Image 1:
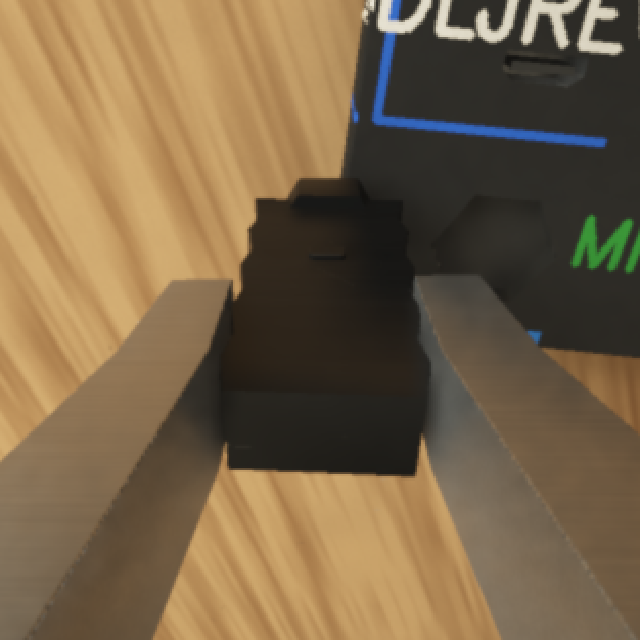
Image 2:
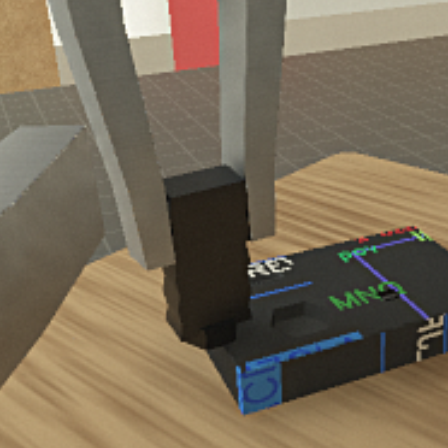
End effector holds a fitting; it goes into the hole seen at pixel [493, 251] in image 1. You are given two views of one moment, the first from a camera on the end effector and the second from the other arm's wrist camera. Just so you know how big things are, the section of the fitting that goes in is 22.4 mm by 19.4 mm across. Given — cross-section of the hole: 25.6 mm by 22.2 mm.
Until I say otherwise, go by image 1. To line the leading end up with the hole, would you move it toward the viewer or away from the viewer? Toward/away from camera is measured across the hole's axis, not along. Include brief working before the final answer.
Image 1: leading end at x=327, y=222, hole at x=493, y=251
Image 2: leading end at x=210, y=332, hole at x=300, y=318
Let g be the gap along the axis, d the offset away from image 1's camera, and s the offset to the right in image 1
s ≈ -30.1 mm
In image 1 it looks -20.4 mm out along the axis: 0.44 g + 0.87 d + 0.2 s = -20.4
In image 2 it looks -3.6 mm out along the axis: 0.85 g - 0.36 d + 0.39 s = -3.6
Solving: g = 2.1 mm, d = -17.6 mm
Answer: away

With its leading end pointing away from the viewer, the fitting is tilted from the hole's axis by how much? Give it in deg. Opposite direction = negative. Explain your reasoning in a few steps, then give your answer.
If it were straight, the fitting would be seen about 21° from end-on
It's seen about 26° from end-on
Its tail end leans 26 - 21 = 5° away from the viewer, so its leading end points toward the viewer
Answer: -5

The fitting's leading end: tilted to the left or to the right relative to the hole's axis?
right

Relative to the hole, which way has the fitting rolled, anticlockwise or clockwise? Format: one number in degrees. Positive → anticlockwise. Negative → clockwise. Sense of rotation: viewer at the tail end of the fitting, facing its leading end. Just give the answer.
6
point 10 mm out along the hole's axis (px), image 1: x=504, y=271
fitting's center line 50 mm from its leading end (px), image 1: x=323, y=378
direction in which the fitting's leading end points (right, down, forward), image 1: [0.08, -0.61, 0.79]
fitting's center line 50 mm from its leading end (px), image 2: x=201, y=212
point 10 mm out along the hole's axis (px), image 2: x=299, y=295
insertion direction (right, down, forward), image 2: [0.03, 0.91, 0.41]
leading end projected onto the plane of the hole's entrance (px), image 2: x=210, y=337
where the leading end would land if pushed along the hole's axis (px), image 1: x=327, y=218

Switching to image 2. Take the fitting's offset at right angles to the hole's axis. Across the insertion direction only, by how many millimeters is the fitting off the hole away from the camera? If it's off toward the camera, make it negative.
-8.0 mm
